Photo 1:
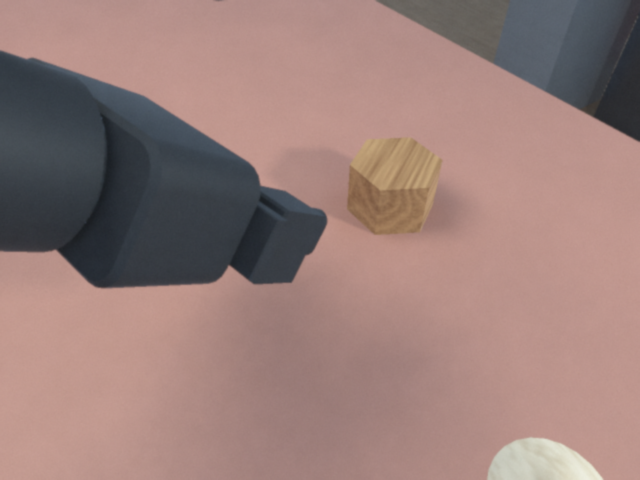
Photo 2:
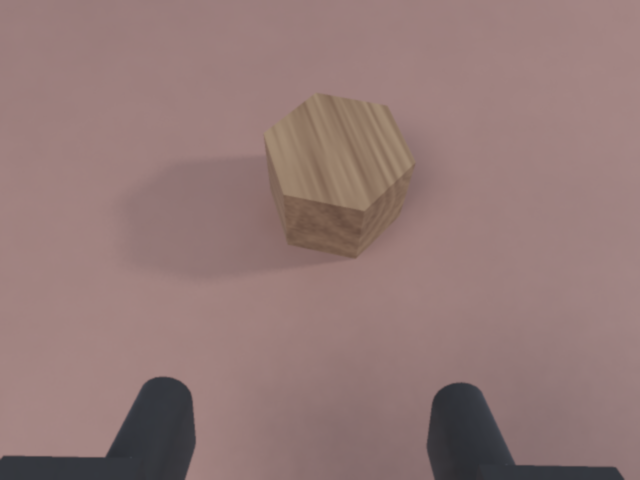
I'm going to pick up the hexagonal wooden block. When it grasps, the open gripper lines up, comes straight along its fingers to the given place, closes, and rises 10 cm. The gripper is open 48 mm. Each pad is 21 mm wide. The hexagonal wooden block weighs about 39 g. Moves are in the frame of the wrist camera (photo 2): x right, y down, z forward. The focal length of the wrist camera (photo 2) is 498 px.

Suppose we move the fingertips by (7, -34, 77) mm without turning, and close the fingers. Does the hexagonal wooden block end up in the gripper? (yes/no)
no

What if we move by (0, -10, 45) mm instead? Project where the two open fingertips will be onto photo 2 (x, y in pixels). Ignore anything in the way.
(233, 331) and (395, 334)
